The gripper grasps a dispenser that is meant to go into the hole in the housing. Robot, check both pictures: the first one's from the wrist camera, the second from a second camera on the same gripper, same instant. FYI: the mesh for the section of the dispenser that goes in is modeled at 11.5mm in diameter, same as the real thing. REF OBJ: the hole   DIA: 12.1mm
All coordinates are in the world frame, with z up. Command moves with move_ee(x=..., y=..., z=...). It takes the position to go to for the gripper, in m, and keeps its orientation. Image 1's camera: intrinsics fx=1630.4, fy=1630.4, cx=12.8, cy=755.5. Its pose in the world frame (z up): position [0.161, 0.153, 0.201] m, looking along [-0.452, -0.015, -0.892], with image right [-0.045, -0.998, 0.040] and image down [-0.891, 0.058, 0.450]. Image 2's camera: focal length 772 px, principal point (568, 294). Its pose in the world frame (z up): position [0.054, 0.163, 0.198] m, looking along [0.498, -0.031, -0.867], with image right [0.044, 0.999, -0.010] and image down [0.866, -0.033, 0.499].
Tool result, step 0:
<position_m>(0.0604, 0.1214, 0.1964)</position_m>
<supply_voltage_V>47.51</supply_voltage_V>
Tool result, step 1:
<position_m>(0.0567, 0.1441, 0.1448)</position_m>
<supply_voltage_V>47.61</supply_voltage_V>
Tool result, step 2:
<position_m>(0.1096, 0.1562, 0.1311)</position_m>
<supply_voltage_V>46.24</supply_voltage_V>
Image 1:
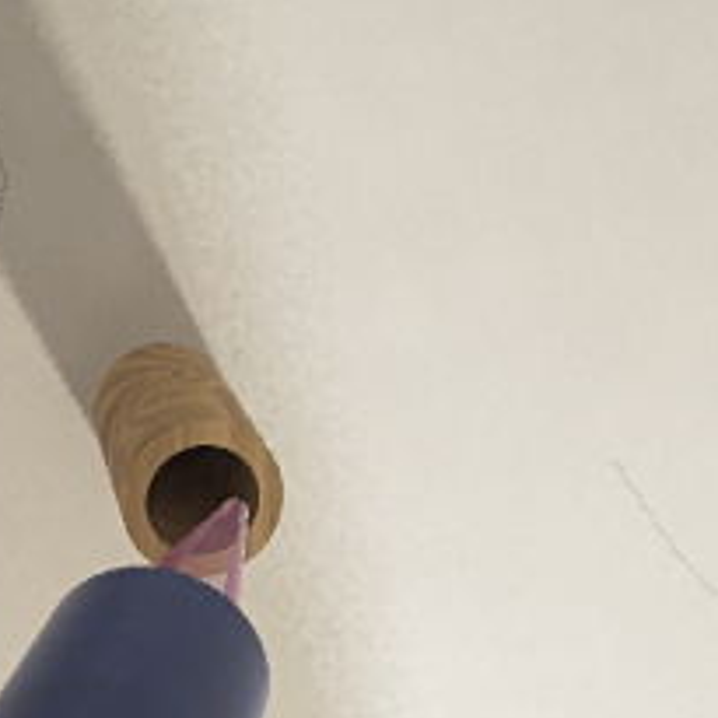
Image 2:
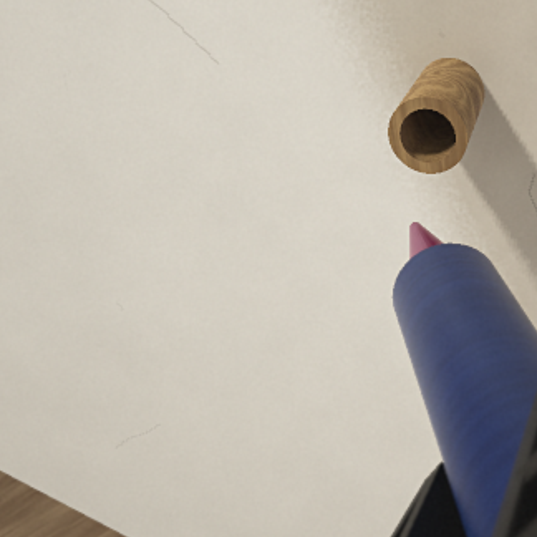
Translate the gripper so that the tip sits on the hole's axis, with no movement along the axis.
move_ee(x=0.1012, y=0.1548, z=0.1311)
